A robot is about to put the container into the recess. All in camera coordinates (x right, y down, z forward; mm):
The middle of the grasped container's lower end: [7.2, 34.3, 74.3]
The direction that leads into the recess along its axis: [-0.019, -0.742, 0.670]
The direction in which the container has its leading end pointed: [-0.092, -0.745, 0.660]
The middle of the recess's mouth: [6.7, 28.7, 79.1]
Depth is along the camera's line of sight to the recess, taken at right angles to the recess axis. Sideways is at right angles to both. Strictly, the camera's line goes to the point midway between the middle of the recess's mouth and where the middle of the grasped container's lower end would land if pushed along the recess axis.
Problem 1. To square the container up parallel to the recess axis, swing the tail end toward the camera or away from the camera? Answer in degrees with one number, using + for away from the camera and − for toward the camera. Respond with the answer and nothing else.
-0.9
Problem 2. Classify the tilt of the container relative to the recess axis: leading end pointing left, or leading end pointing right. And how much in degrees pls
Left, 4.1 degrees
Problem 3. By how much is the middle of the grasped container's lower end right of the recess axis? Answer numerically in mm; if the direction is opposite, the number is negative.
0
